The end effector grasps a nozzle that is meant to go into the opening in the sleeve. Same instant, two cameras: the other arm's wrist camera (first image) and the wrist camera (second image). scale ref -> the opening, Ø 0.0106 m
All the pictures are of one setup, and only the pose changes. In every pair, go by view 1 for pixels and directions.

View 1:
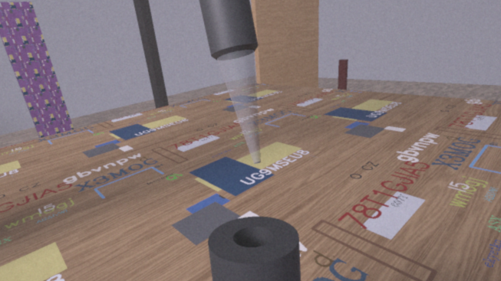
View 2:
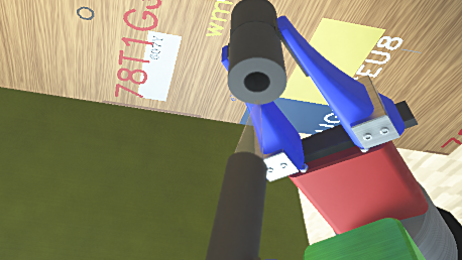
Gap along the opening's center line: 18.7 mm

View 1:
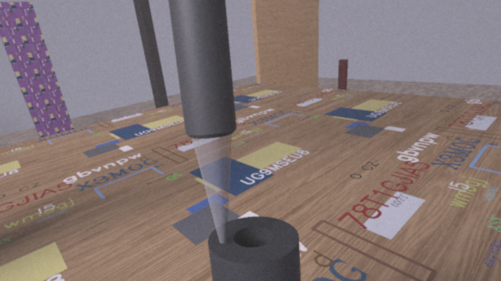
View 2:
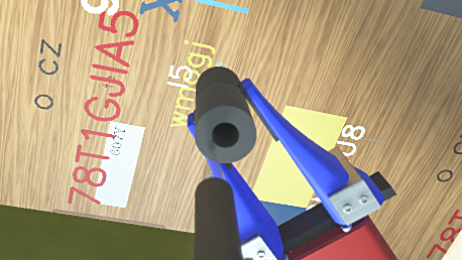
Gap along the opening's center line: 0.1 mm

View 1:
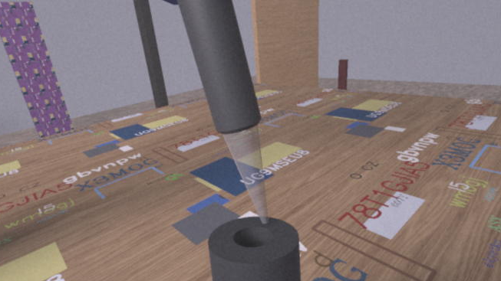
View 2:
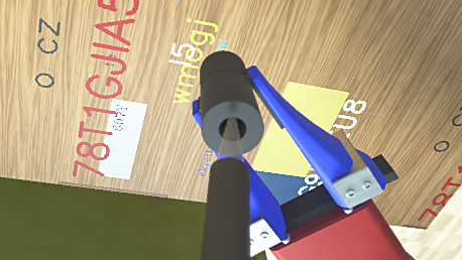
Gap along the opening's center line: 0.8 mm

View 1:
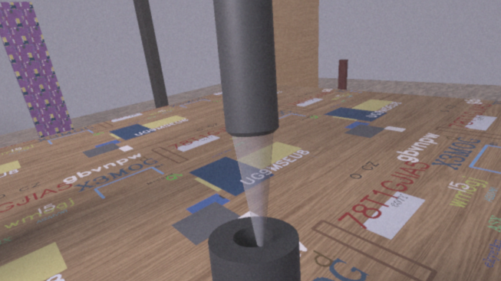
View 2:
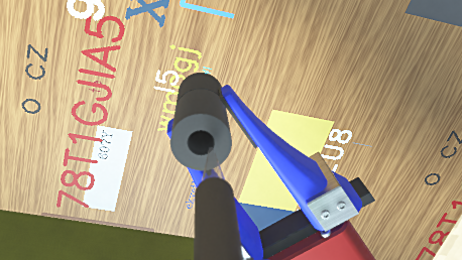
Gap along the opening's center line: 0.2 mm
